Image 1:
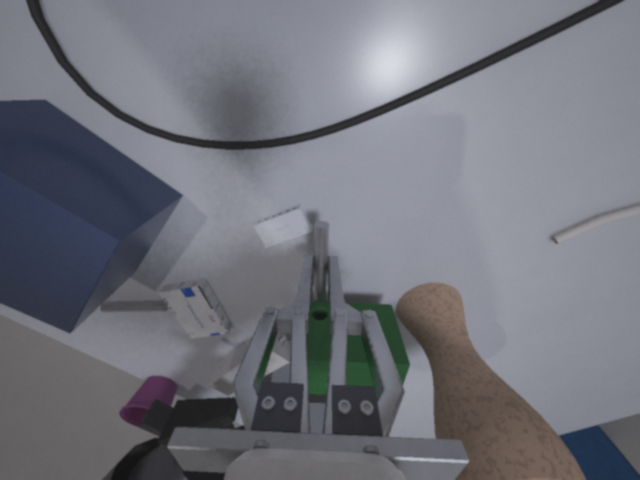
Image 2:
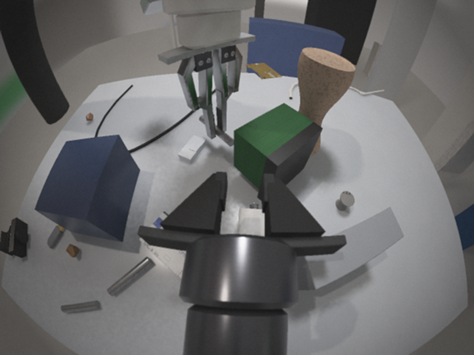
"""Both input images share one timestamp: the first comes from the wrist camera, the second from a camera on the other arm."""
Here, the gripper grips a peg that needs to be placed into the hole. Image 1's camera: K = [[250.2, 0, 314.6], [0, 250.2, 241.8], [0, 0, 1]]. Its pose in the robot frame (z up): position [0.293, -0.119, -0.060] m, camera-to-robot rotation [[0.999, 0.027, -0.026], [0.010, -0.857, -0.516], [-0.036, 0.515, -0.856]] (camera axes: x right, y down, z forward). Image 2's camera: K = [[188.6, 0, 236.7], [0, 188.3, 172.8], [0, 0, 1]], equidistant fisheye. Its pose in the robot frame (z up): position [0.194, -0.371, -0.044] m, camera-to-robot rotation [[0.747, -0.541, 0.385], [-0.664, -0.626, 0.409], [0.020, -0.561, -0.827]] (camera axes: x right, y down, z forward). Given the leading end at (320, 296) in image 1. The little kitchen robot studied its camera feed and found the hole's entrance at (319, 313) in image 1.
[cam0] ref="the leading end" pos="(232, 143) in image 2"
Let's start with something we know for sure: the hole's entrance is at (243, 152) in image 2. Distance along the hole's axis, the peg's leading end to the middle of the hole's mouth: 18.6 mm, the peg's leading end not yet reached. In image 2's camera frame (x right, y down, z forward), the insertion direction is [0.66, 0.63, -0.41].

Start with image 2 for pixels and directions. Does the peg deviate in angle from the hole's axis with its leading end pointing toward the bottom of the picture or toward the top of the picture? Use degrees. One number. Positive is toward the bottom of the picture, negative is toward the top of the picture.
0.0
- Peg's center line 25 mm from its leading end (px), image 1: (320, 271)
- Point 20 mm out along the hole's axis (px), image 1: (320, 295)
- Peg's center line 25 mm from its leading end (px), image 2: (219, 132)
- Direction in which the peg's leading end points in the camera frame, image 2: [0.66, 0.63, -0.41]
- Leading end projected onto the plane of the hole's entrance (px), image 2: (243, 152)
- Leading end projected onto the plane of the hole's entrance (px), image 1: (319, 313)
